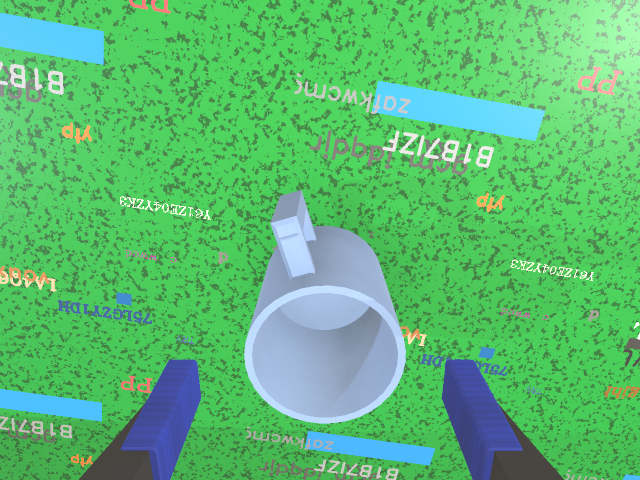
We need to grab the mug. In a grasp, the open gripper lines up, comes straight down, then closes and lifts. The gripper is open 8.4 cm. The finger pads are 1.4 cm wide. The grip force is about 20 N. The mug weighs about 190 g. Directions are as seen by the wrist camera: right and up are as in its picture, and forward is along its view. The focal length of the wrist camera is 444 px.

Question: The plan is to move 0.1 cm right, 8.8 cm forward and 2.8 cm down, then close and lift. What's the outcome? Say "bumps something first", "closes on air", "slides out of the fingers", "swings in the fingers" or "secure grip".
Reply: slides out of the fingers

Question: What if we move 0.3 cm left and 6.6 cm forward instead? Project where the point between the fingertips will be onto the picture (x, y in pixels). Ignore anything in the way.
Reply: [314, 337]

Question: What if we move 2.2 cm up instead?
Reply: [321, 316]

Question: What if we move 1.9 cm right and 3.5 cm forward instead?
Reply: [366, 353]

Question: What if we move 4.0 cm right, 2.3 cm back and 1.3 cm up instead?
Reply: [456, 359]
